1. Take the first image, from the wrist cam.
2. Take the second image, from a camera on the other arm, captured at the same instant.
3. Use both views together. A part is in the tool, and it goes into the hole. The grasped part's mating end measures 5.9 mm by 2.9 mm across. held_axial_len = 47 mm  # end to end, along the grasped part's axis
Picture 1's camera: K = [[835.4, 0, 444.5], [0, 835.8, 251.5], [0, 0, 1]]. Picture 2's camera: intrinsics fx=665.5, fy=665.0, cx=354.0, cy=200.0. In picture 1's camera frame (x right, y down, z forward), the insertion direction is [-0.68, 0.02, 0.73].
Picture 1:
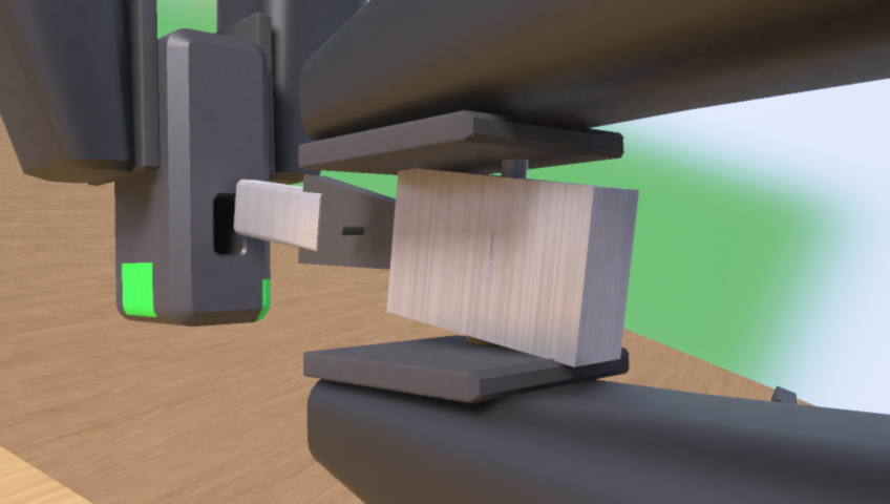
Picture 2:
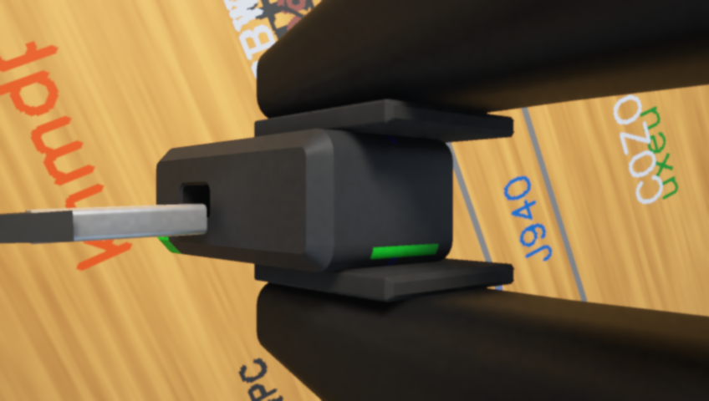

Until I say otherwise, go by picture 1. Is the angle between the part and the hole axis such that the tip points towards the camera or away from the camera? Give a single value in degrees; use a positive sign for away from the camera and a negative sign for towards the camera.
-1

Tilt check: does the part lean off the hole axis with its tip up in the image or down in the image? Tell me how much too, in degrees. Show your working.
Tip at x=246, y=206
30 mm back along its center line: x=438, y=243
If it were straight, that would be at x=432, y=184
The difference has a component of 59.5 px down in the image
At about 12.19 px/mm, that's 59.5 / 12.19 = 4.9 mm
Its tail end leans asin(4.9 / 30) = 9° that way, so its tip points up in the image
So: Up, 9°

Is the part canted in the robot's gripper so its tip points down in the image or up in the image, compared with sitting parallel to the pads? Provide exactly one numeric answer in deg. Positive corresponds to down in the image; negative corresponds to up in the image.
-9

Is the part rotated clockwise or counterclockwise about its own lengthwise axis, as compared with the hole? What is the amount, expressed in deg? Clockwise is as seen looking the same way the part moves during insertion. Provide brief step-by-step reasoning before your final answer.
Across its tip, its midline runs from x=245, y=233 to x=248, y=179
Matched to the hole, that would run from x=244, y=233 to x=248, y=179
So it's rolled about 0°
So: 0°

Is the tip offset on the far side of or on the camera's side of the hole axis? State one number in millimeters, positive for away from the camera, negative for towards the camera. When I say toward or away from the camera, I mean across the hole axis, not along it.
1.9
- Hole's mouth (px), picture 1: x=229, y=225
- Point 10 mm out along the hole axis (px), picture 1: x=279, y=220
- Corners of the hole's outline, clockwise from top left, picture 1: x=214, y=195, x=243, y=196, x=244, y=254, x=215, y=255
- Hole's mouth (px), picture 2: x=193, y=201
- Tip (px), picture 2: x=197, y=218
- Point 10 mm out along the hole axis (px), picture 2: x=94, y=201
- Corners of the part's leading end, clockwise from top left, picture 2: x=187, y=204, x=206, y=204, x=207, y=234, x=188, y=232
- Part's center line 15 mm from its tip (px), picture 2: x=30, y=226
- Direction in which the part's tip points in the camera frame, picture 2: [0.85, -0.03, 0.52]
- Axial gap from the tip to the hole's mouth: 0.6 mm
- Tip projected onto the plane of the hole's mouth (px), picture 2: x=203, y=218
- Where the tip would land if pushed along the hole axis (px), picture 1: x=243, y=207

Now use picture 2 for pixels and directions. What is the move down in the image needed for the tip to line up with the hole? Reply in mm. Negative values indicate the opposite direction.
-1.7

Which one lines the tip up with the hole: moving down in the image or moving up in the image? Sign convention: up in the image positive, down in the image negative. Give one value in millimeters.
1.7
